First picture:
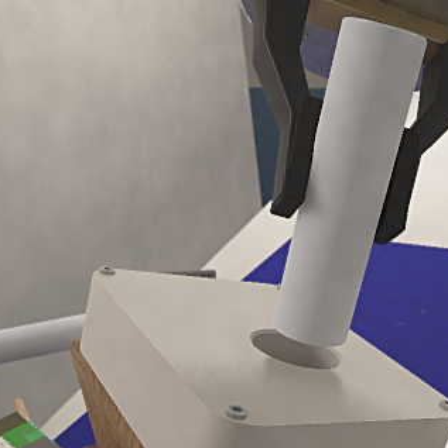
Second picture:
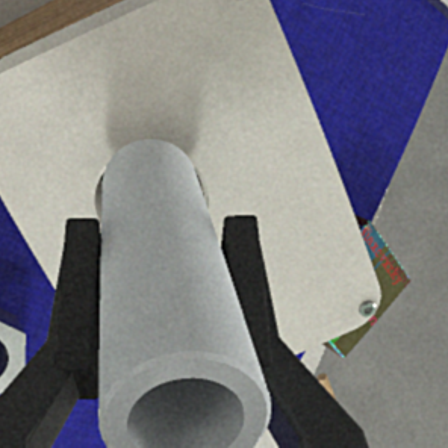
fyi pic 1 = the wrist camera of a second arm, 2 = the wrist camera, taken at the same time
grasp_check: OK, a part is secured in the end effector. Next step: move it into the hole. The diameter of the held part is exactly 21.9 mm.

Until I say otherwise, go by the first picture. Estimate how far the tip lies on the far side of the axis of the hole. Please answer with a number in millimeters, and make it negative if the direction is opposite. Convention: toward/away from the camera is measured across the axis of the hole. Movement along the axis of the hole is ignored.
-9
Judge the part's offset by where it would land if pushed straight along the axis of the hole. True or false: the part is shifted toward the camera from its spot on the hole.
True
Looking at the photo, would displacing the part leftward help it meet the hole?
Yes
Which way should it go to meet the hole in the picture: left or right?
Left
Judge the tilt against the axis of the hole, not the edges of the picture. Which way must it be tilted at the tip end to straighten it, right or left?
left
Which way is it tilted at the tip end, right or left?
right
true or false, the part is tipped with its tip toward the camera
false
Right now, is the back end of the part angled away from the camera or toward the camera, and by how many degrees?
Toward the camera, 2 degrees
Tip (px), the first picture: (309, 330)
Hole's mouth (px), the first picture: (297, 348)
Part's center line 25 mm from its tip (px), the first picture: (330, 248)
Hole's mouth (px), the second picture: (149, 202)
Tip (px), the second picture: (149, 183)
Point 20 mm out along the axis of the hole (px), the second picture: (151, 239)
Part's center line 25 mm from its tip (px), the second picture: (156, 229)
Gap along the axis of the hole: 9 mm
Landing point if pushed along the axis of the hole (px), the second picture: (148, 169)
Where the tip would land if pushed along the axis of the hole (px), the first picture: (301, 359)
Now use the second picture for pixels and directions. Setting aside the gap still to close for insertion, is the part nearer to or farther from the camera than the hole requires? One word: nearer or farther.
nearer
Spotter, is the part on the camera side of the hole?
Yes
